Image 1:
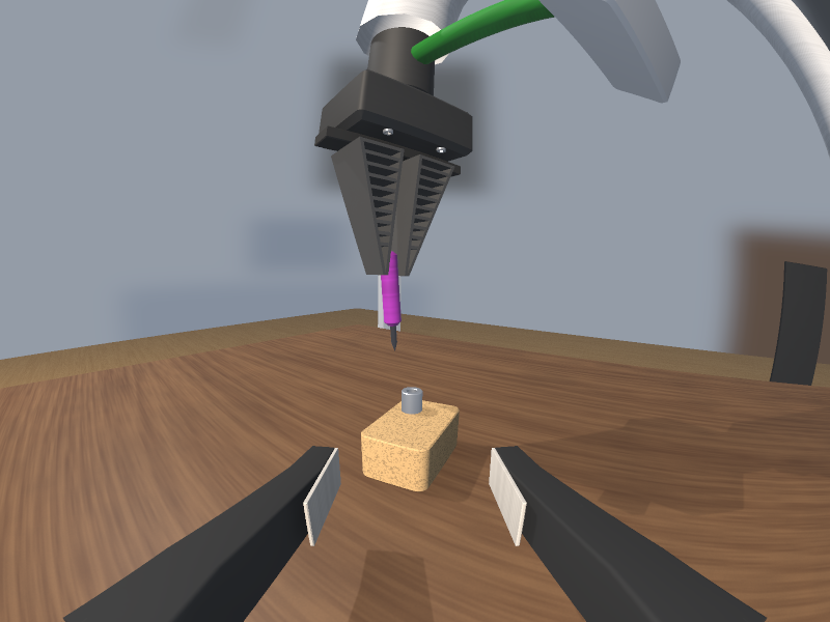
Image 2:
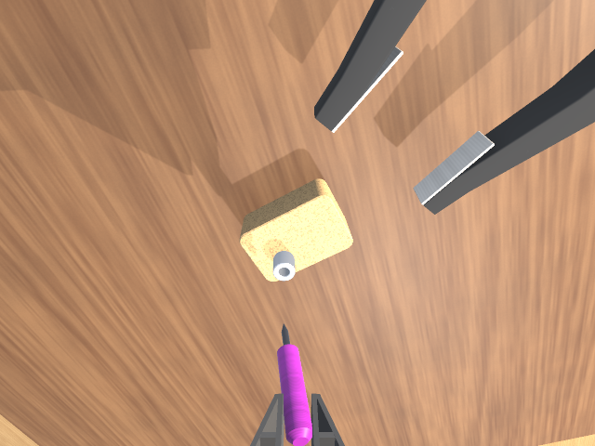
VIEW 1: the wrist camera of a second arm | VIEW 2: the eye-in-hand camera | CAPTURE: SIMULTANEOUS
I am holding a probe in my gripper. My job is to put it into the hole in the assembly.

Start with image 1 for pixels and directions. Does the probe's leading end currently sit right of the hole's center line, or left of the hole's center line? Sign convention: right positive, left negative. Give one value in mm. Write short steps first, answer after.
Tip at (394, 350), hole at (412, 390)
Gap along the axis ≈ 17.9 mm
Pushed straight in, it lands at (394, 381)
Its miss has a component of 17.5 px left
Scale that way ≈ 1.83 px/mm
Offset = 17.5 / 1.83 = 9.6 mm
Answer: -9.6

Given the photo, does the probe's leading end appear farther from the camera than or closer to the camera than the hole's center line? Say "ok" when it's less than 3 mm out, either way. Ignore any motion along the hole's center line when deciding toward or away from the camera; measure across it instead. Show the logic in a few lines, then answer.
Image 1: tip at (394, 350), hole at (412, 390)
Image 2: tip at (283, 324), hole at (284, 272)
Let g be the gap along the axis, d the offset away from image 1's camera, and s the offset to the right in image 1
s ≈ -9.5 mm
In image 1 it looks 21.7 mm out along the axis: 0.93 g + 0.37 d + 0.01 s = 21.7
In image 2 it looks -0.5 mm across the axis (right is positive): -0.58 d - 0.81 s = -0.5
Solving: g = 17.8 mm, d = 14.1 mm
Answer: farther

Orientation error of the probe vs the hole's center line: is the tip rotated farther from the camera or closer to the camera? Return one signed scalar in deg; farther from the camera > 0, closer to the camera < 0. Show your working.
If it were straight, the probe would be seen about 75° from end-on
It's seen about 72° from end-on
Its tail end leans 75 - 72 = 3° closer to the camera, so its tip points farther from the camera
Answer: 3

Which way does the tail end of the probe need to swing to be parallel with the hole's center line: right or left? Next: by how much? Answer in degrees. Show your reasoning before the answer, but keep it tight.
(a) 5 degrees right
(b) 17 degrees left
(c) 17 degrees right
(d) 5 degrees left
Tip at (394, 350)
30 mm back along its center line: (391, 297)
If it were straight, that would be at (395, 296)
The difference has a component of 4.4 px left
At about 1.87 px/mm, that's 4.4 / 1.87 = 2.4 mm
Its tail end leans asin(2.4 / 30) = 5° that way, so its tip points right
Answer: a

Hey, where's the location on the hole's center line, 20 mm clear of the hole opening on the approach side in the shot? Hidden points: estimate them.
(412, 354)

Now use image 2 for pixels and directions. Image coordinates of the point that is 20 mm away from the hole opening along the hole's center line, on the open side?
(284, 299)

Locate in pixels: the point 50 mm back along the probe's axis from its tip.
(298, 429)

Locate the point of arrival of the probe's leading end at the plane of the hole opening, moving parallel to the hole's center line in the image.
(283, 298)

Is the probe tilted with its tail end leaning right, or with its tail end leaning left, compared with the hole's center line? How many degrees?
right, 6 degrees

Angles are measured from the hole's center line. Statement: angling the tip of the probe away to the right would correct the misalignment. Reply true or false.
true
